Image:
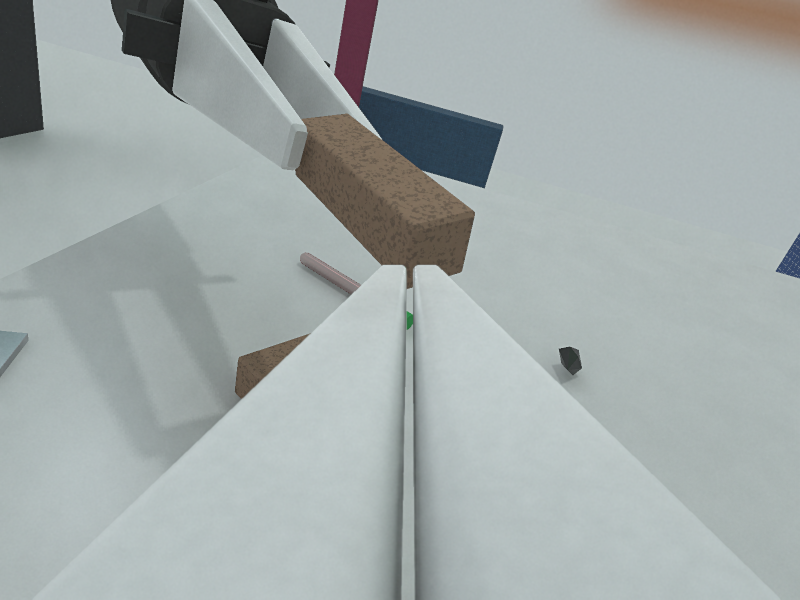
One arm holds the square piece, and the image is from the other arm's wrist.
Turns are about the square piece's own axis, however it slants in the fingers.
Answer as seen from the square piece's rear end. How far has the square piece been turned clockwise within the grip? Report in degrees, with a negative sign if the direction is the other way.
+15
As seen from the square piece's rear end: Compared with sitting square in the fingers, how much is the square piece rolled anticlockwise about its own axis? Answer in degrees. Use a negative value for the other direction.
-15
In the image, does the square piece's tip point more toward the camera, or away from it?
Toward
